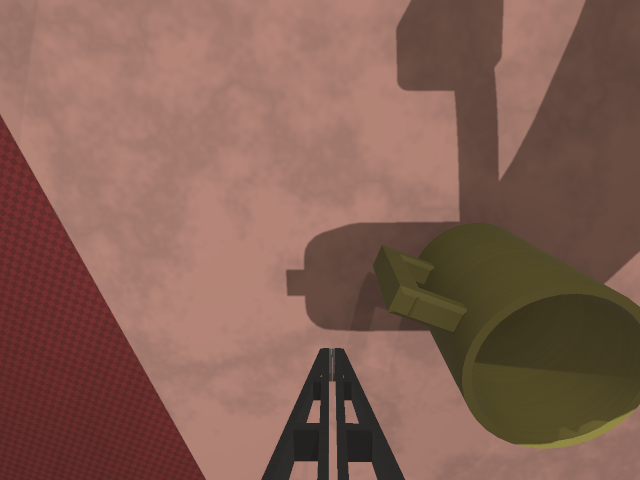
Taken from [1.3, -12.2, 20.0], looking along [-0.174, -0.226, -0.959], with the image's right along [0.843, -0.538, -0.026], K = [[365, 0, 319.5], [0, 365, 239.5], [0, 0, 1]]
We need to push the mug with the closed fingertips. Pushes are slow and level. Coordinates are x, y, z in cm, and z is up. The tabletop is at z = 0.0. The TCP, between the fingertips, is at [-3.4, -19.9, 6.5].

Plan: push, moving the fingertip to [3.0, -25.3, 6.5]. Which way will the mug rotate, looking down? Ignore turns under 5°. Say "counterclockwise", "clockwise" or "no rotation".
counterclockwise

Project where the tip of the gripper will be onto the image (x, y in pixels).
[526, 379]

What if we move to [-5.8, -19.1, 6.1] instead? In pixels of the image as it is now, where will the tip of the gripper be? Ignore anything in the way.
[275, 358]

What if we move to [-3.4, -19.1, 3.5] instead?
[322, 305]
